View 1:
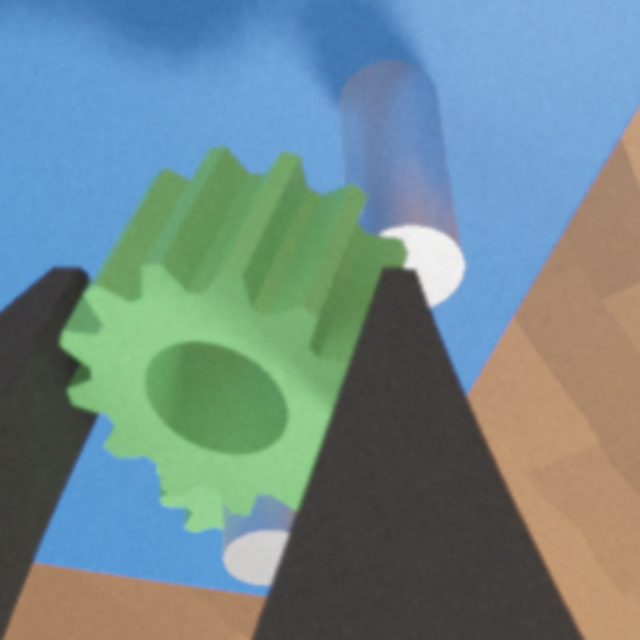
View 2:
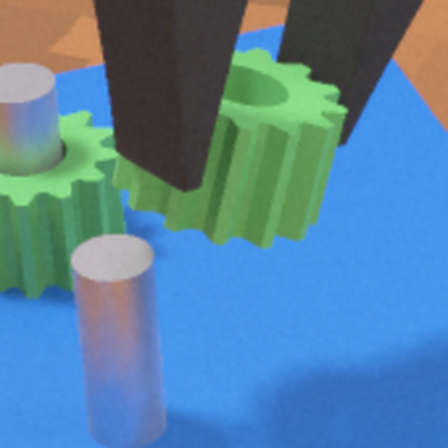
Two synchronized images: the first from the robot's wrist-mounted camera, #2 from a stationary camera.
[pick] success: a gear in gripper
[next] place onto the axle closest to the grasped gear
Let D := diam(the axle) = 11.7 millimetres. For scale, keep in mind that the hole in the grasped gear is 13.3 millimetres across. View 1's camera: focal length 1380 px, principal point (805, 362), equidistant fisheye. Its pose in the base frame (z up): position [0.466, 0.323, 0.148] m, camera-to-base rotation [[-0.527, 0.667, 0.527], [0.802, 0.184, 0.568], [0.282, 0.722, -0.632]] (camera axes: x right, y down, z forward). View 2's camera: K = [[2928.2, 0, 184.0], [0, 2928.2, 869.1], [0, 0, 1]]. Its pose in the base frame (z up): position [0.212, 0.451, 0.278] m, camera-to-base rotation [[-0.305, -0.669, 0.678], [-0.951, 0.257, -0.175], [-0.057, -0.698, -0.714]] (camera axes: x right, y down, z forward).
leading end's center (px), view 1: (269, 275)
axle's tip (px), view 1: (407, 270)
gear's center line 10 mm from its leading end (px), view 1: (238, 345)
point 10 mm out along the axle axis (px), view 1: (415, 340)
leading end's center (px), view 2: (214, 198)
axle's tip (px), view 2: (112, 257)
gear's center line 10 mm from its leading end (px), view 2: (230, 132)
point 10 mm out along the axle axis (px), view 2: (107, 196)
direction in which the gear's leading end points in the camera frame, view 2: [-0.21, 0.78, 0.60]
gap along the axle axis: 6.5 mm
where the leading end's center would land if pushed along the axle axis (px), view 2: (217, 237)
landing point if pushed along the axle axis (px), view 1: (269, 230)

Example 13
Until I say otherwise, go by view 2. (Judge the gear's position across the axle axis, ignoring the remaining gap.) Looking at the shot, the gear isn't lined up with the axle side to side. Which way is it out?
Right

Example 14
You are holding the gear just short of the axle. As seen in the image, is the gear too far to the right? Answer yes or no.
Yes

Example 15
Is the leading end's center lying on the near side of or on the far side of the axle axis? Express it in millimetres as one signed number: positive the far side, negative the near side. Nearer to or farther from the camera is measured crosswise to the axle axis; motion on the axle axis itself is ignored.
+3.0

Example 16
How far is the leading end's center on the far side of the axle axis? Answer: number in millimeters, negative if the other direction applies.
+3.0

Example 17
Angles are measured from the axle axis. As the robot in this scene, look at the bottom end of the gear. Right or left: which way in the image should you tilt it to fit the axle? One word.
right

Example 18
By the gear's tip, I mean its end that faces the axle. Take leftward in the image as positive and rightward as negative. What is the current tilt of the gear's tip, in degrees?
16°

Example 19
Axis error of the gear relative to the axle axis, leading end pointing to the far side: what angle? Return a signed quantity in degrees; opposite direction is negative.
-8

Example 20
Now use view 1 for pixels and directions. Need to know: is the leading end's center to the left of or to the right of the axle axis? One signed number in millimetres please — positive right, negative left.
-13.7

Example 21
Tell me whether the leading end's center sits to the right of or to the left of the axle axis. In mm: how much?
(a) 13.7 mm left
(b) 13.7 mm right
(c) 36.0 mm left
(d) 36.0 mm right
a
